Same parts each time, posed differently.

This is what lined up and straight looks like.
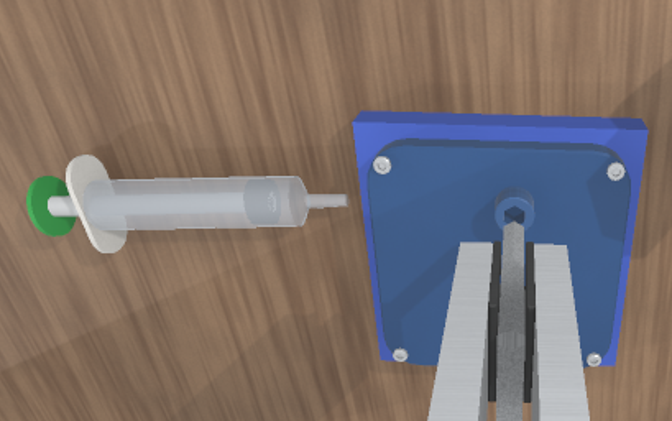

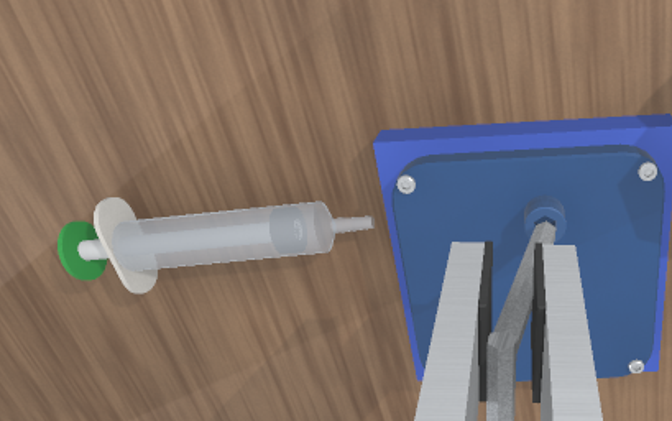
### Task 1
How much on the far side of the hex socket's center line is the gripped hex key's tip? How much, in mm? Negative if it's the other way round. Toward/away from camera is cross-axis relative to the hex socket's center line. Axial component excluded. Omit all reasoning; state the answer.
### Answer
-0.1
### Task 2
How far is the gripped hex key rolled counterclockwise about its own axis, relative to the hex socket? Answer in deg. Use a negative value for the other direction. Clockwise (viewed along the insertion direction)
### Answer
-4.8
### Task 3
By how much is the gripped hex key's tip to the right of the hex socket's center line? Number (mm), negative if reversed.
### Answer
+0.1
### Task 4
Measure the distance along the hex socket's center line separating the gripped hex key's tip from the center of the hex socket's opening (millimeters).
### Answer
2.9 mm

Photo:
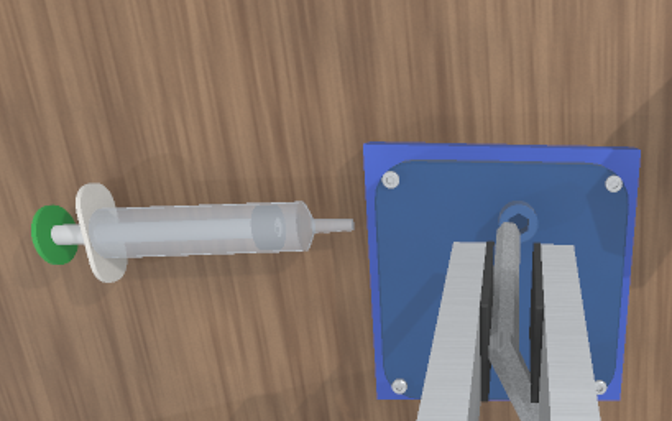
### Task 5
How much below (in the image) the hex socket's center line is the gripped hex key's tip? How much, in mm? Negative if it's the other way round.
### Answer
-0.9
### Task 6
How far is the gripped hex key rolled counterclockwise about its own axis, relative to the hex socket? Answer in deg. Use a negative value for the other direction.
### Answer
+22.6
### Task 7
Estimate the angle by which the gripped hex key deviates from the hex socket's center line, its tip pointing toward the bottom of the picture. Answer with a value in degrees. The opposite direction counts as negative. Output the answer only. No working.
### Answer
-14.0
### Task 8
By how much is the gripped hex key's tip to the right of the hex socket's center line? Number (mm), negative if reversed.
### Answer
-3.4
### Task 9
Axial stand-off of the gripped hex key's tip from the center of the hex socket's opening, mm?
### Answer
Hard to tell from nearly end-on: roughly 6 to 26 mm. A look from the side would settle it.

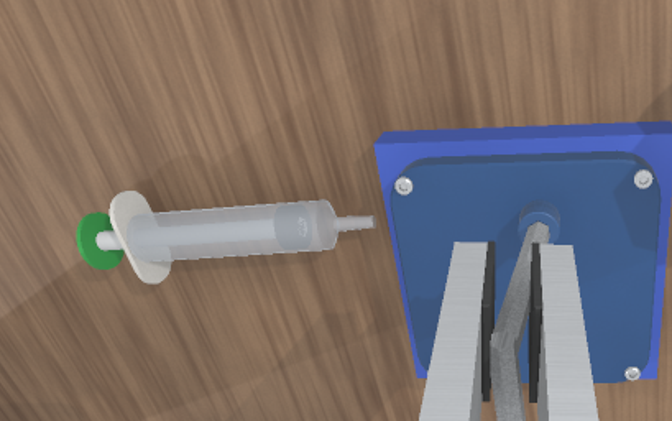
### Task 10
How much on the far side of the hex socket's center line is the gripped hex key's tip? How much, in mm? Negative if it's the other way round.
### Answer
-1.5
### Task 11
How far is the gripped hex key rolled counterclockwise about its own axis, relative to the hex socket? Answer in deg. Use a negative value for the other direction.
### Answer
+2.1
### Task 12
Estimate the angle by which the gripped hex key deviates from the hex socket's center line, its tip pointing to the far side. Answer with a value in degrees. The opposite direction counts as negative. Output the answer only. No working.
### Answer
-0.6
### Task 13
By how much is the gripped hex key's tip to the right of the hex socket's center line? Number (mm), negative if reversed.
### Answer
+0.2
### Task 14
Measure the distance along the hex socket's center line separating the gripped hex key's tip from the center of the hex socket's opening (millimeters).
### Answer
2.9 mm

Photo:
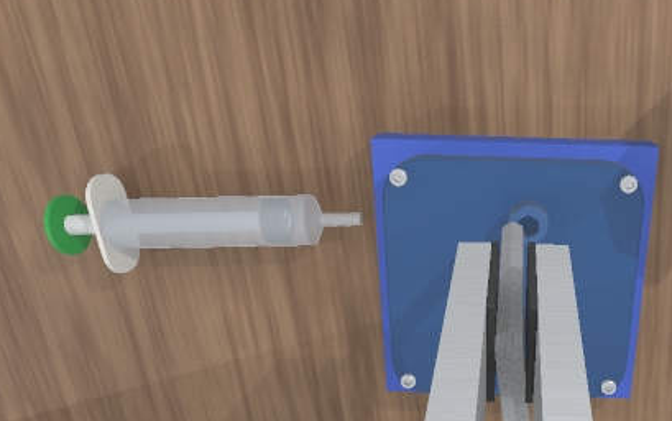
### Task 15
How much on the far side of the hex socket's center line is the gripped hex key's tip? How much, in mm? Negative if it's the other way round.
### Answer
-1.0
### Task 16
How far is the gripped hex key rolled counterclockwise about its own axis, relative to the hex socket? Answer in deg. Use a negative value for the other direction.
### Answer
+5.7
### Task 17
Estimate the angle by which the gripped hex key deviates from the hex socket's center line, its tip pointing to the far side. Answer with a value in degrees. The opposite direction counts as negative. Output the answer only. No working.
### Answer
-9.4
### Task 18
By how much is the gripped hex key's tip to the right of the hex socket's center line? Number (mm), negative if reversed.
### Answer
-4.3
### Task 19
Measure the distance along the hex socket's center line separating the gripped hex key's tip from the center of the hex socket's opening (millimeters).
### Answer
8.5 mm

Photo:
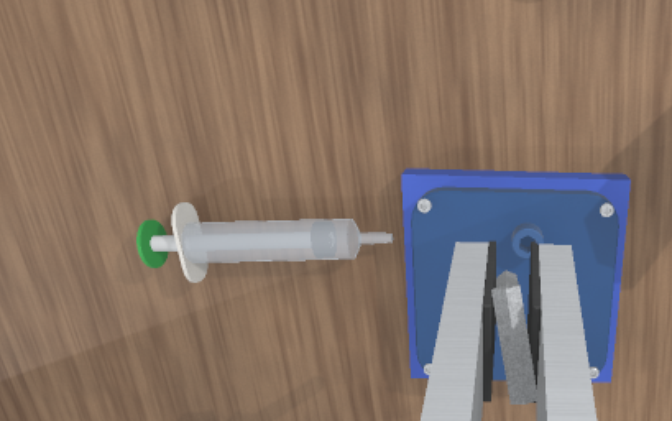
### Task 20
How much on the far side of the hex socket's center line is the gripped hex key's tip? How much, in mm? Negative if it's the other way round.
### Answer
-5.9
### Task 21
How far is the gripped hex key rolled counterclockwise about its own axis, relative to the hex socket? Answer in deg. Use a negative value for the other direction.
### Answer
+10.5
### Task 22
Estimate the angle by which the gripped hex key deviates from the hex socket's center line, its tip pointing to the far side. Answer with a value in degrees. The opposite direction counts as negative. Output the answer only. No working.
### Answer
+16.1
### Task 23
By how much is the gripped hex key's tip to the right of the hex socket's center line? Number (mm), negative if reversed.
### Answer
-6.7
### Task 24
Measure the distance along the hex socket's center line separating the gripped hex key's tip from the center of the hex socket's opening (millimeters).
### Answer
54.1 mm

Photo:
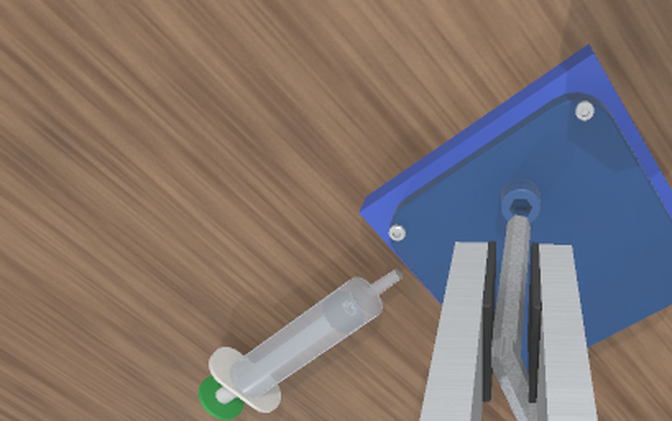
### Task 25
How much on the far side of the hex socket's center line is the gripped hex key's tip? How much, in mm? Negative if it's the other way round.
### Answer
-1.2
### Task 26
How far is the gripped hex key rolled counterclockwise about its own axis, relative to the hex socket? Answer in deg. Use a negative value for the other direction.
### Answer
-15.1
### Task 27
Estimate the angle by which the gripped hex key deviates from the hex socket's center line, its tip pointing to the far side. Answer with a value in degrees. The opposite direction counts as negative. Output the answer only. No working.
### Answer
-2.0
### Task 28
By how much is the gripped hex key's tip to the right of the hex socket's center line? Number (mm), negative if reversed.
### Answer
-0.7
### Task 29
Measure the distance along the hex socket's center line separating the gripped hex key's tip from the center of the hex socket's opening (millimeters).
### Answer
12.2 mm

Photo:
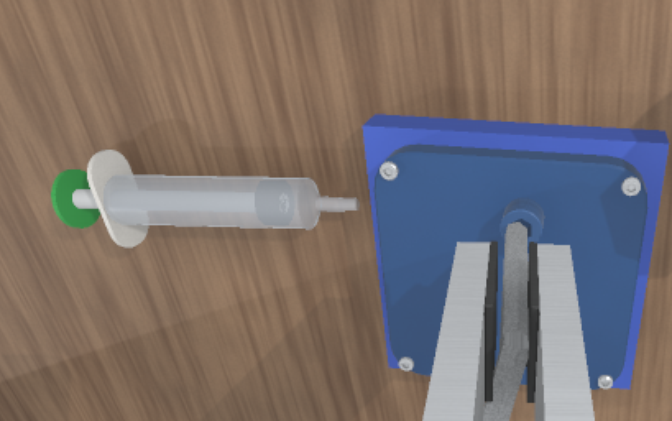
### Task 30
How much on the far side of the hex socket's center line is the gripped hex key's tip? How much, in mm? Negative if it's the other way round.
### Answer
+0.6
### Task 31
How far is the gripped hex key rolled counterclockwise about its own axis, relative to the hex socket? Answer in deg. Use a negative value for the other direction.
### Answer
-11.7
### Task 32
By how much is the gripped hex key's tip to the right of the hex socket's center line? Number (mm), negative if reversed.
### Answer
-1.1
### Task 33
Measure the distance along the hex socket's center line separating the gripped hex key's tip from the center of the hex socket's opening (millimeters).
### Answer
0.4 mm
